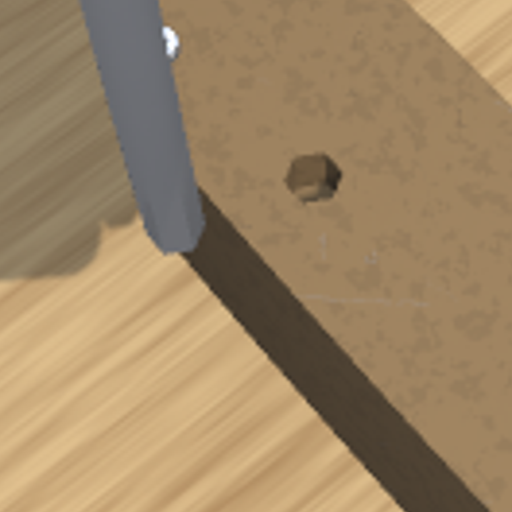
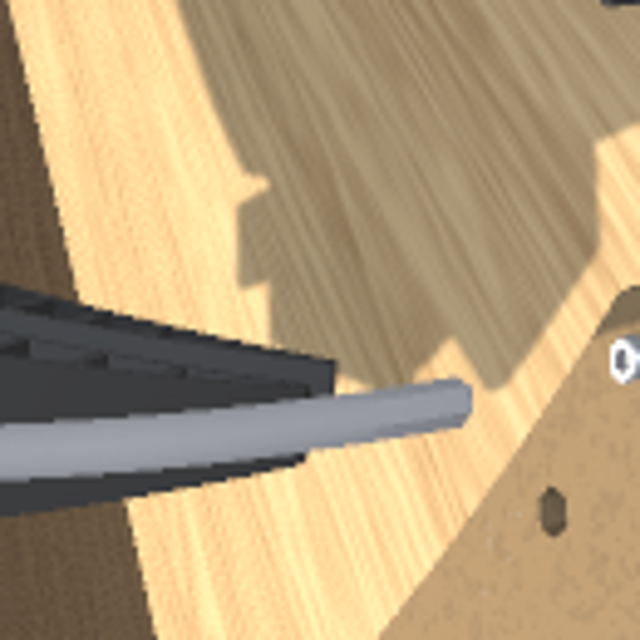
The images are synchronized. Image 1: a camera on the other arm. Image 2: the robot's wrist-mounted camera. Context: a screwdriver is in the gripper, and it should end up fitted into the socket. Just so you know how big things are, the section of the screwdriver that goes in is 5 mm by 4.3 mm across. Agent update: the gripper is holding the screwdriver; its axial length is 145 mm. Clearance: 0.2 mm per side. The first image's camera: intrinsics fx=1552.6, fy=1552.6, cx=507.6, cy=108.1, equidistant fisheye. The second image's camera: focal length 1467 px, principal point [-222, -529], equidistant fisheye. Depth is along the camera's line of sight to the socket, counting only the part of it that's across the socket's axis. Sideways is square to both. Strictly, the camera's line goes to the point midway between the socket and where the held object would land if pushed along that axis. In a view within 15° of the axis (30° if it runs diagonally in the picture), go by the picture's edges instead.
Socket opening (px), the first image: [313, 177]
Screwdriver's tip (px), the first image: [176, 231]
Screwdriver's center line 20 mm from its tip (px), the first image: [145, 110]
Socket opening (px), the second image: [552, 512]
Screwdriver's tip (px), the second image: [463, 401]
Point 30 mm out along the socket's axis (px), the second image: [238, 570]
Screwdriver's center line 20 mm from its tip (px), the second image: [263, 430]
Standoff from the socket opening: 5 mm
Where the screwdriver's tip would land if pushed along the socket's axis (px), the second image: [508, 392]
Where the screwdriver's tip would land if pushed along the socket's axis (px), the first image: [182, 255]

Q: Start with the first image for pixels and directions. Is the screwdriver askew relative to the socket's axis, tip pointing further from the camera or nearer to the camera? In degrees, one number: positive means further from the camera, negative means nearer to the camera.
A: 0

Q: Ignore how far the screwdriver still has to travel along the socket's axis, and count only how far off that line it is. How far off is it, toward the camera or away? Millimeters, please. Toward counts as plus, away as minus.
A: +5 mm

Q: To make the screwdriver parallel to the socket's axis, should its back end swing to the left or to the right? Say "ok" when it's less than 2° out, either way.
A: ok
